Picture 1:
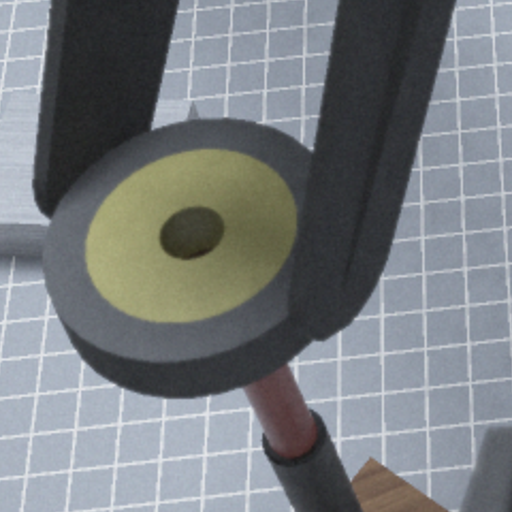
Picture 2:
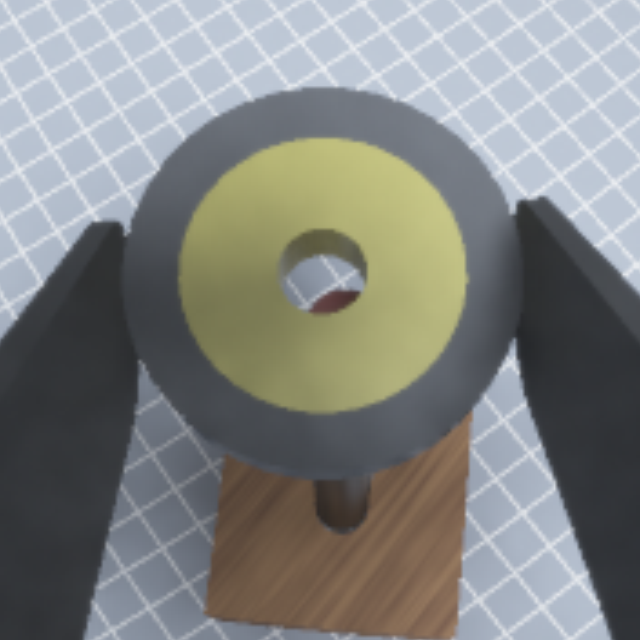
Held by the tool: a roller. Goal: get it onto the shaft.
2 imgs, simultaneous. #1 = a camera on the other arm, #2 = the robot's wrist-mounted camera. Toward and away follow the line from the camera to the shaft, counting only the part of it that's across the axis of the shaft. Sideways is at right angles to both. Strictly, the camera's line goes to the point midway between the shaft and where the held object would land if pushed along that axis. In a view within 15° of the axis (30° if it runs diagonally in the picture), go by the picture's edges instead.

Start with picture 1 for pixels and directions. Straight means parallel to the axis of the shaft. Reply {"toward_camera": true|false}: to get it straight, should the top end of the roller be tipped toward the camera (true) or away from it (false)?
{"toward_camera": true}

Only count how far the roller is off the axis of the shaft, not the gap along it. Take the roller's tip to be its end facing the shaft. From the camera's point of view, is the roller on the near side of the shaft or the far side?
The near side.

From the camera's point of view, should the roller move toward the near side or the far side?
Toward the far side.

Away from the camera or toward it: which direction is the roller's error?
Toward the camera.

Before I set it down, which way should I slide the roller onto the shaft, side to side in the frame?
Right

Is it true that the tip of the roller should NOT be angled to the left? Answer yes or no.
yes

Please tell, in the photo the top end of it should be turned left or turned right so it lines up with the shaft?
left
